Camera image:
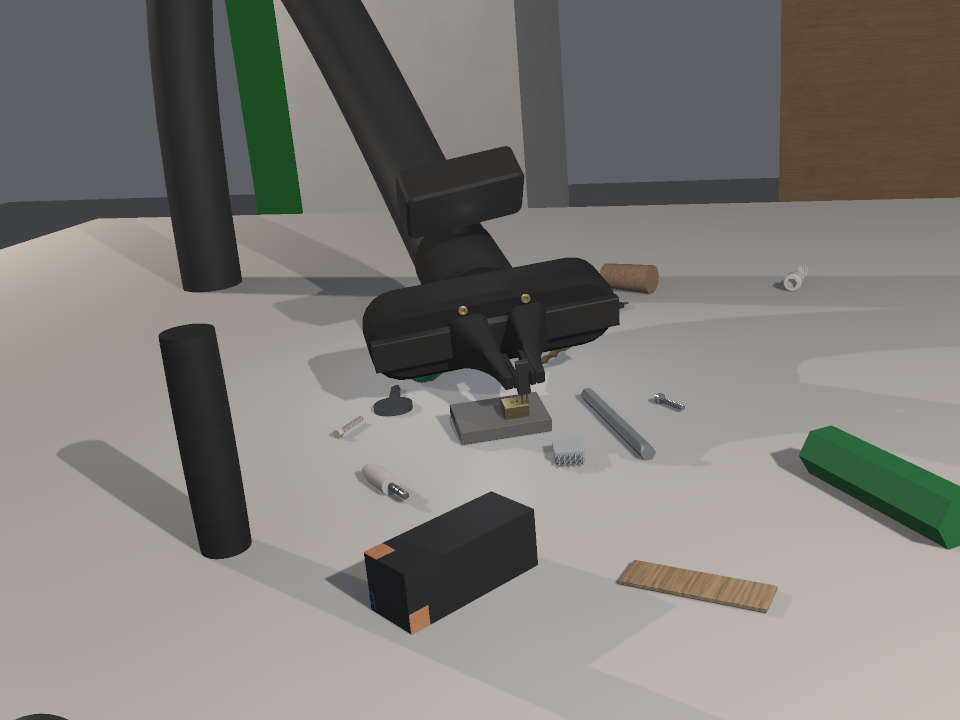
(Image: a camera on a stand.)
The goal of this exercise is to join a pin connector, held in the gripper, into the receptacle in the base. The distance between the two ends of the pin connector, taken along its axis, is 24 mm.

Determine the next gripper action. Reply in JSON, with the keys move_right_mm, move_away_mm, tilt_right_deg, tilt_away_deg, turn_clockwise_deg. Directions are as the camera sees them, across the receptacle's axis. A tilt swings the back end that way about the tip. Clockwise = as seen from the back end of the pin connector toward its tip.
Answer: {"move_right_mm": -5.2, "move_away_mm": 2.2, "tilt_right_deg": 2, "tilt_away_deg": 3, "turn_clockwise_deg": 1}
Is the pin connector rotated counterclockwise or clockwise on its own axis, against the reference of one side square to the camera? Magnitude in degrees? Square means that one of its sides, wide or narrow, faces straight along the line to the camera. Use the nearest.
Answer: Unclear from this view: somewhere between 30° clockwise and 35° counterclockwise. A closer look or another angle would help.
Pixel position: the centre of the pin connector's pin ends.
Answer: [525, 403]
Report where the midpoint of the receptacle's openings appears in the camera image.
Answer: [514, 401]
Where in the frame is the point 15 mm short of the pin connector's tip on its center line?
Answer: [522, 377]
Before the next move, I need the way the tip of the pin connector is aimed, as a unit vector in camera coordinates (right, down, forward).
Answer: [0.09, 0.86, 0.50]
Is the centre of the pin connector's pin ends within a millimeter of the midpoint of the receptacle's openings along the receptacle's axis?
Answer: yes
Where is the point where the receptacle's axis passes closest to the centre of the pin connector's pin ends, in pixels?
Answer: [514, 401]
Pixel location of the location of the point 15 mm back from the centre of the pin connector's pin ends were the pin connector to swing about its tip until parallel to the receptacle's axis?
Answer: [524, 376]
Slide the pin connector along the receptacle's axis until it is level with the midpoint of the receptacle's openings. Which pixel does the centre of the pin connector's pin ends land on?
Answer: [525, 403]
